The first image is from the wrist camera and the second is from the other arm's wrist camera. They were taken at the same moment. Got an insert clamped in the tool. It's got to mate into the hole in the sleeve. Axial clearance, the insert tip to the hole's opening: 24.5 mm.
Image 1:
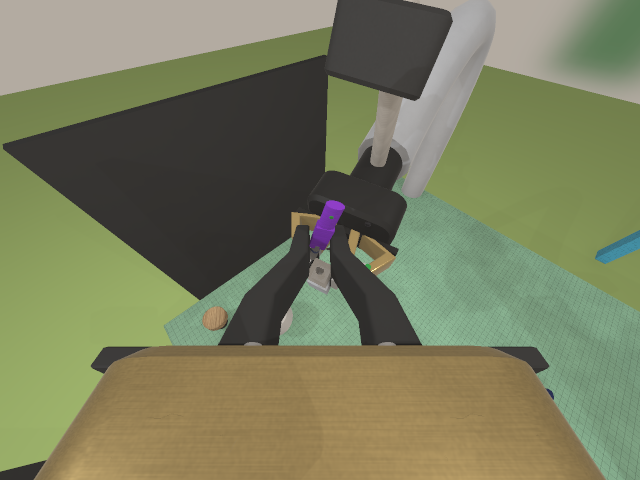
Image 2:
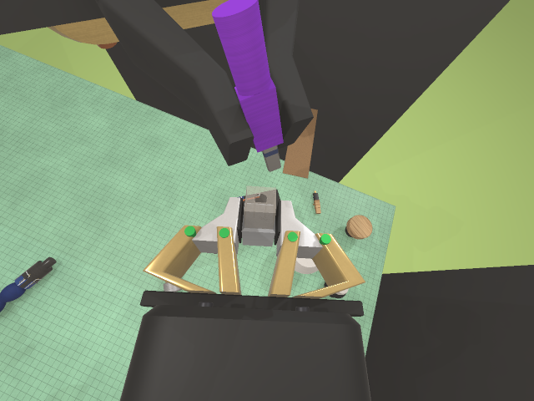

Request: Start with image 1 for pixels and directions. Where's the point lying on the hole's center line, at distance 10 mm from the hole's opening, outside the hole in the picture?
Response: (318, 266)
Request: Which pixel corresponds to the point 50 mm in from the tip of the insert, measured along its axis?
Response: (333, 210)
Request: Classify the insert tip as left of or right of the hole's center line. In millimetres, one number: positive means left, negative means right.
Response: 2
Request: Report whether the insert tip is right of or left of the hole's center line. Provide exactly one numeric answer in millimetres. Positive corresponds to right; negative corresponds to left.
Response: -2
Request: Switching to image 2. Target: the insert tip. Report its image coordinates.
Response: (274, 166)
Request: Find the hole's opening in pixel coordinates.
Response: (260, 198)
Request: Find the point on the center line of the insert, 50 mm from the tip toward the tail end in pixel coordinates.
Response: (240, 29)
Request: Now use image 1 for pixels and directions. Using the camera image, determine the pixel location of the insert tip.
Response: (312, 256)
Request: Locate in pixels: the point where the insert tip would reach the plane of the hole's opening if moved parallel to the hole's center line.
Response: (315, 266)
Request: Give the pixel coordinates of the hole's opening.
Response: (319, 270)
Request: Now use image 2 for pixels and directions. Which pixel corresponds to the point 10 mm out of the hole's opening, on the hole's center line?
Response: (261, 186)
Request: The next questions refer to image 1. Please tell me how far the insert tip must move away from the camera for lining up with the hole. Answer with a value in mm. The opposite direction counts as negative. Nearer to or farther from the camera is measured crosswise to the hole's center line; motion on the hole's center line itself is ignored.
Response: -4
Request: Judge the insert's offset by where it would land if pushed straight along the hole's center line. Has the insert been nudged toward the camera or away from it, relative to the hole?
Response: Away from it
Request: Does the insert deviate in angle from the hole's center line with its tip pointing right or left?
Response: Left
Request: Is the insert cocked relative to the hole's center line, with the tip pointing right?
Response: No
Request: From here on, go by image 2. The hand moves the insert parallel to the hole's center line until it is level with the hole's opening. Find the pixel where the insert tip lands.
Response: (269, 201)
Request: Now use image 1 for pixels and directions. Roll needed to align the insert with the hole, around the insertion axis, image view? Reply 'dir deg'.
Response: cw 21
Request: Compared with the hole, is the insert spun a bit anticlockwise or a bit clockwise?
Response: anticlockwise
